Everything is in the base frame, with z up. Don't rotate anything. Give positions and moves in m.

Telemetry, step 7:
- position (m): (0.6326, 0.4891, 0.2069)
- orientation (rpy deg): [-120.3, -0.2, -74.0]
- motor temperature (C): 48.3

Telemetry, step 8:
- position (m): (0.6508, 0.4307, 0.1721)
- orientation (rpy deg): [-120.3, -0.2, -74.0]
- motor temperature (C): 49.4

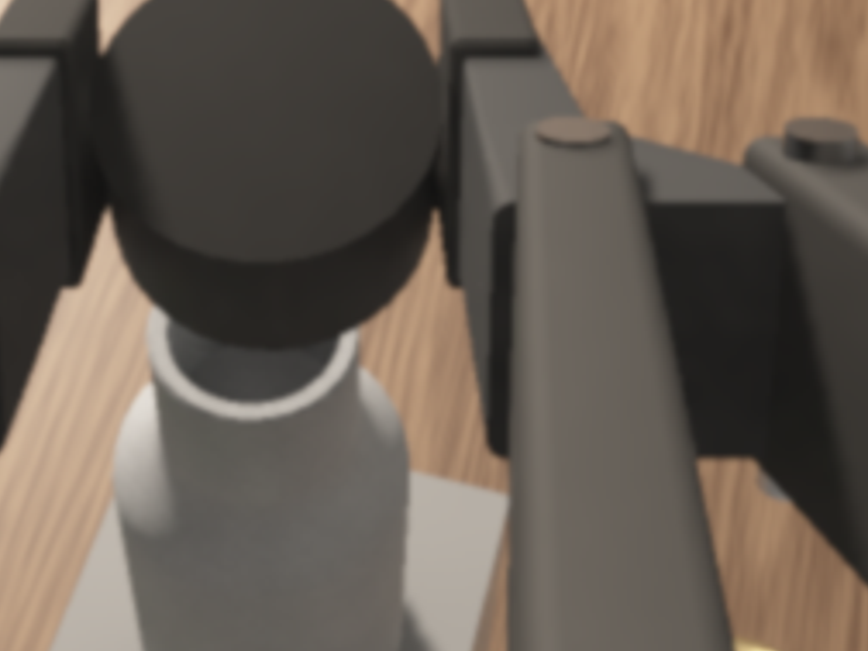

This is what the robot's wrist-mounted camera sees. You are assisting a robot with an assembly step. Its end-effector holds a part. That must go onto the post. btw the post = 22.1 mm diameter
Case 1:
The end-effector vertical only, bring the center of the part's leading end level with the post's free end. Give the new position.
(0.6508, 0.4307, 0.1392)
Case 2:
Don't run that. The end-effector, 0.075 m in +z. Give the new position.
(0.6508, 0.4307, 0.2471)
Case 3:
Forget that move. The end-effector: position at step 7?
(0.6326, 0.4891, 0.2069)
